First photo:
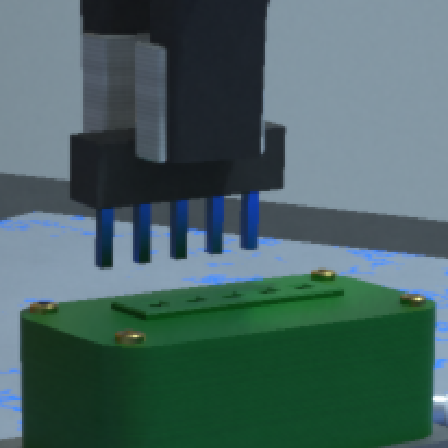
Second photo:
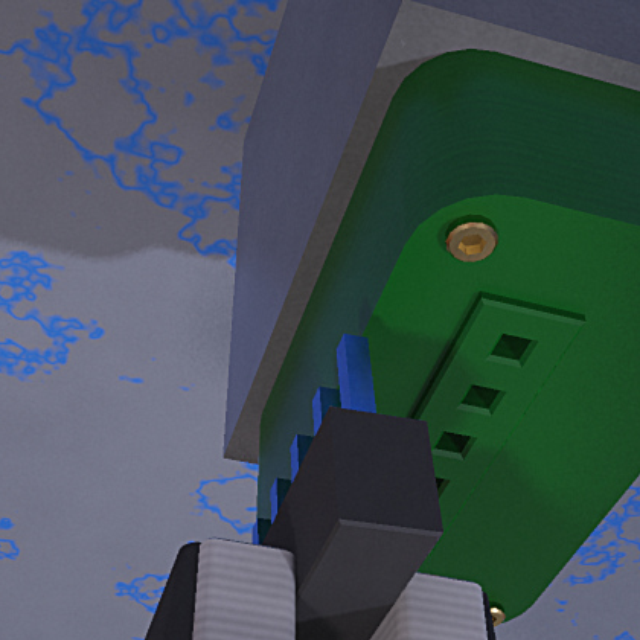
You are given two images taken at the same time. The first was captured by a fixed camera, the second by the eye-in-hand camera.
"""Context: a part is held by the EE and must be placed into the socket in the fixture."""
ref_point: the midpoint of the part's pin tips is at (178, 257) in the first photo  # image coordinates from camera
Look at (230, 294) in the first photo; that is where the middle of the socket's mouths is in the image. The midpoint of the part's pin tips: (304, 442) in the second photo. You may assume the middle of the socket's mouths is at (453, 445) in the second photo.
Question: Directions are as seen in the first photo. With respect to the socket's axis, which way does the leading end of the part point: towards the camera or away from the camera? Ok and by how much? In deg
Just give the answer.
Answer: away, 3°

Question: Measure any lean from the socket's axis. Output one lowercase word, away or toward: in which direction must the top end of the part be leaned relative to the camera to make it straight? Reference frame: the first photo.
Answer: away

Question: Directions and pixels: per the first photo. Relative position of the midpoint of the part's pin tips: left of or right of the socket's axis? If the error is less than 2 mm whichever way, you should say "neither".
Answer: left

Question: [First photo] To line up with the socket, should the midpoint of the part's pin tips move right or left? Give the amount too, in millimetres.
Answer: right, 10 mm

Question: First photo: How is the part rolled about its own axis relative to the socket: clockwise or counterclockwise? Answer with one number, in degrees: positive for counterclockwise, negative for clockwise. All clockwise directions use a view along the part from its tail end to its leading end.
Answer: 0

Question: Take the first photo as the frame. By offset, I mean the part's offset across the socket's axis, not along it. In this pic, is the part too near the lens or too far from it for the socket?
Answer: Too far

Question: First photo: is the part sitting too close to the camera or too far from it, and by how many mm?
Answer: too far from the camera, 15 mm
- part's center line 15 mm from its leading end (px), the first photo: (179, 178)
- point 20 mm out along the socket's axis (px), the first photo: (230, 185)
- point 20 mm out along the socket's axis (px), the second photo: (469, 600)
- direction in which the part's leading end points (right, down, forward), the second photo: [-0.05, -0.75, 0.66]
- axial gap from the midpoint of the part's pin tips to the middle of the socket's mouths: 4 mm
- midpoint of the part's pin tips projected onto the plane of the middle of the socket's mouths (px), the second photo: (304, 414)
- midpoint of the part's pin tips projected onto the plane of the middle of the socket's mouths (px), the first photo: (178, 278)
